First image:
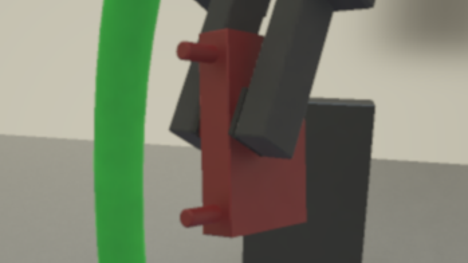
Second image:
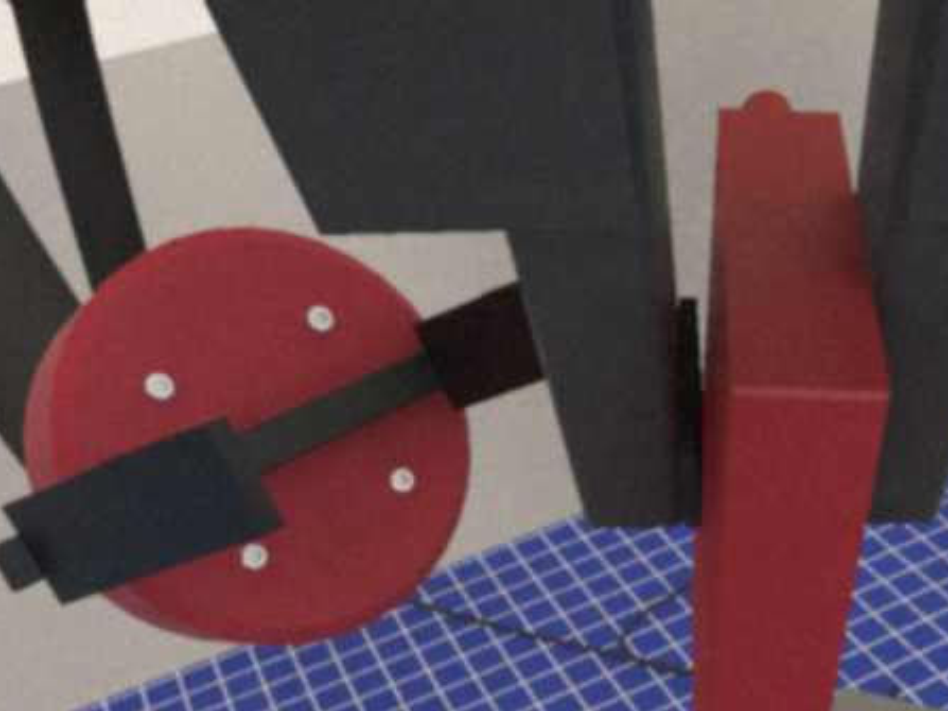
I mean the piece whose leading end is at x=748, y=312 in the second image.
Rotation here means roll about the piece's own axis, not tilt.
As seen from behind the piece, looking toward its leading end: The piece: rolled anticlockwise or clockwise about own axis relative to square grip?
clockwise
